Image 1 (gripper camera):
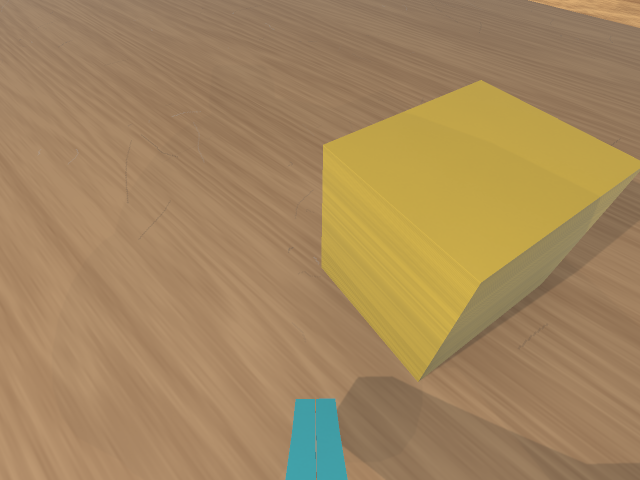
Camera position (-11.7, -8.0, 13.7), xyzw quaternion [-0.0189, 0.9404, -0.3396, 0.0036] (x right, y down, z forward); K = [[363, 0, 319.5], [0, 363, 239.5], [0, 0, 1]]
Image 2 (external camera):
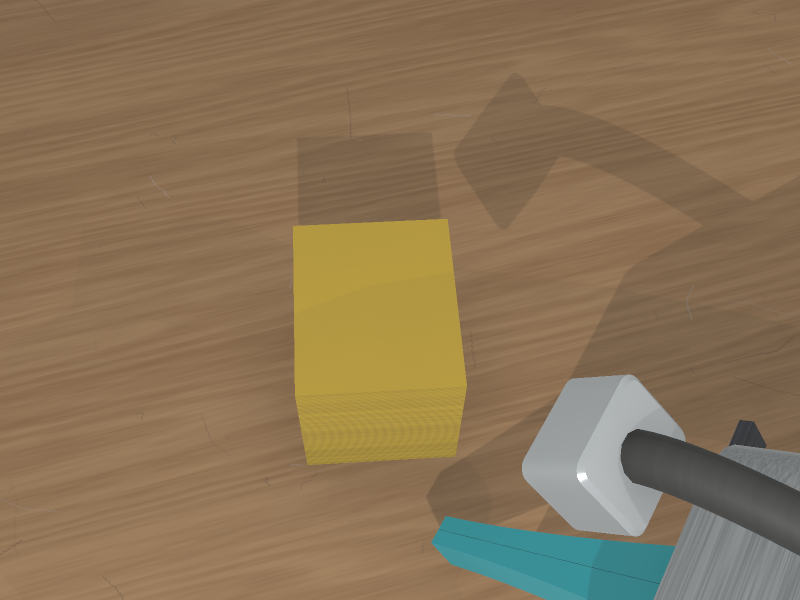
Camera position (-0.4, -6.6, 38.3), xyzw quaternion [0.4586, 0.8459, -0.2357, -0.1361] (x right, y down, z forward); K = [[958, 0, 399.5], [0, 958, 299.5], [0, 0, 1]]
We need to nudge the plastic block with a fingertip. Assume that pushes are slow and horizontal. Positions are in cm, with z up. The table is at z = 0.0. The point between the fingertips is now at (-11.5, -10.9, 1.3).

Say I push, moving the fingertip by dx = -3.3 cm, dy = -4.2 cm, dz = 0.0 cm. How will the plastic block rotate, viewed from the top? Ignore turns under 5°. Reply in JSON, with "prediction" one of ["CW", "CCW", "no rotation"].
{"prediction": "no rotation"}
